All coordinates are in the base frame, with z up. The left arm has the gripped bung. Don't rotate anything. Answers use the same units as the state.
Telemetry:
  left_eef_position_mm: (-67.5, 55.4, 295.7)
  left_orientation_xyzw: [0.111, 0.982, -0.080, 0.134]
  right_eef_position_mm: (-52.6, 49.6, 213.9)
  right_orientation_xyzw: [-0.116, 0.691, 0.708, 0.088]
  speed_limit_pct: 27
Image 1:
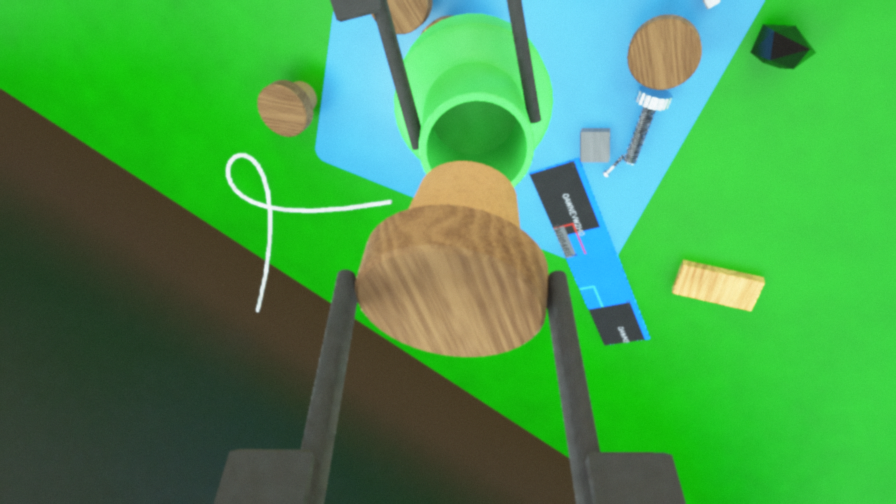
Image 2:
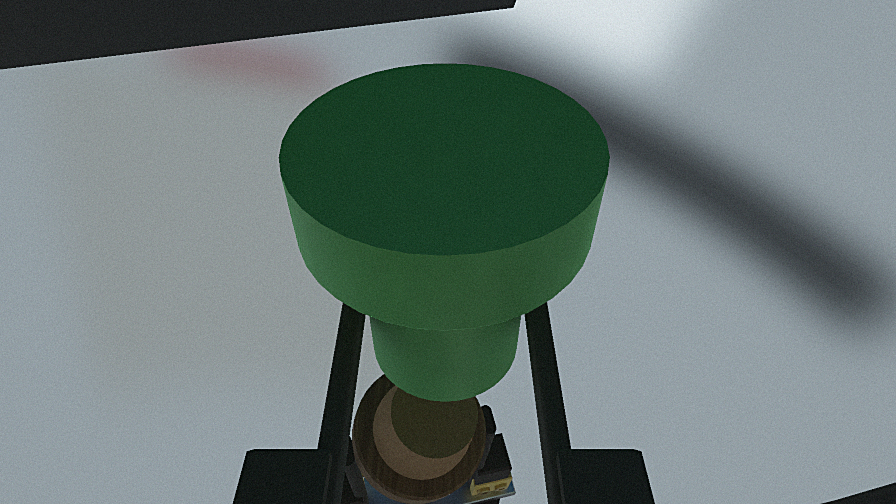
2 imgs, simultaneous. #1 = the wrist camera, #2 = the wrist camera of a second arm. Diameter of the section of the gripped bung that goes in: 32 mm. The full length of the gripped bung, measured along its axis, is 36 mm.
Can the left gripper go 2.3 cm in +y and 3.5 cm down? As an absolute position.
(-67.5, 78.4, 260.7)
